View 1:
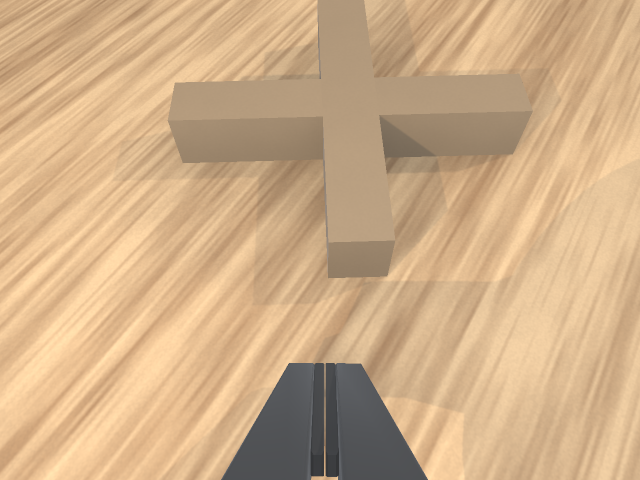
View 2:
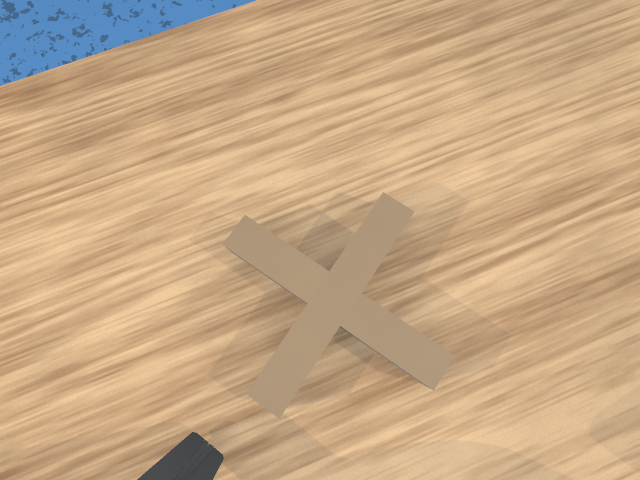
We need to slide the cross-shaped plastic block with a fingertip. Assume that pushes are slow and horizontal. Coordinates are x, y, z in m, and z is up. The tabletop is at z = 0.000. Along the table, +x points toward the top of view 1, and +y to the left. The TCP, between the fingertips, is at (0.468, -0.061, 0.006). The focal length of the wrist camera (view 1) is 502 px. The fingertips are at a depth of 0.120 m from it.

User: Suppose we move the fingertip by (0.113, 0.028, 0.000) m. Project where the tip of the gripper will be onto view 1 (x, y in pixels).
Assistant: (244, 63)

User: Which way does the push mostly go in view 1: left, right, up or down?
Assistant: up

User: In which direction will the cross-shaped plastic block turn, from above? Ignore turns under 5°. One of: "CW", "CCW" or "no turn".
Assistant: CW
